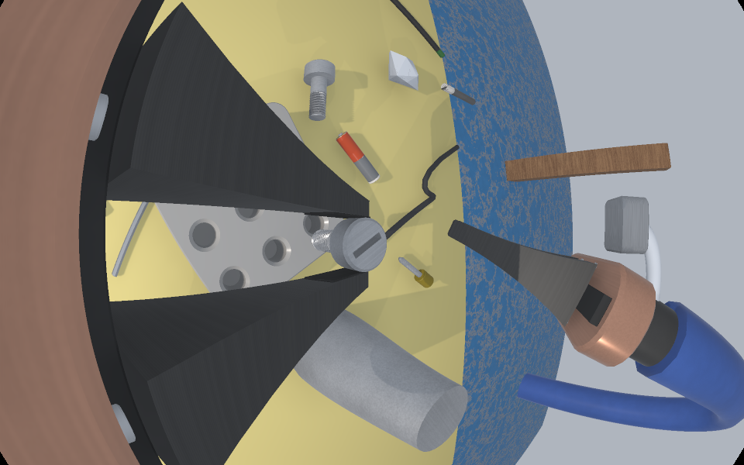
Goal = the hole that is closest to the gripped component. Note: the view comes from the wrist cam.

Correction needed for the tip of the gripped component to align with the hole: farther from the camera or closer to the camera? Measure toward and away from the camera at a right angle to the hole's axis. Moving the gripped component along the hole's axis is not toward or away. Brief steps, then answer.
Tip at [320, 240], hole at [316, 223]
Gap along the axis ≈ 14.6 mm
Pushed straight in, it lands at [310, 239]
Its miss has a component of 5.8 px closer to the camera
Scale that way ≈ 1.51 px/mm
Offset = 5.8 / 1.51 = 3.8 mm
Final answer: farther
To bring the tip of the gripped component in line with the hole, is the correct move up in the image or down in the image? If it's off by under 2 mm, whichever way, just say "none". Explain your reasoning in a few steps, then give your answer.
Tip at [320, 240], hole at [316, 223]
Gap along the axis ≈ 14.6 mm
Pushed straight in, it lands at [310, 239]
Its miss has a component of 15.9 px down in the image
Scale that way ≈ 1.67 px/mm
Offset = 15.9 / 1.67 = 9.5 mm
Final answer: up
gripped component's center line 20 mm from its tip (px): [339, 242]
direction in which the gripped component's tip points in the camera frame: [-0.60, -0.01, 0.80]
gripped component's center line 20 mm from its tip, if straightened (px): [339, 241]
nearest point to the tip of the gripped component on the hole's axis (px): [327, 223]
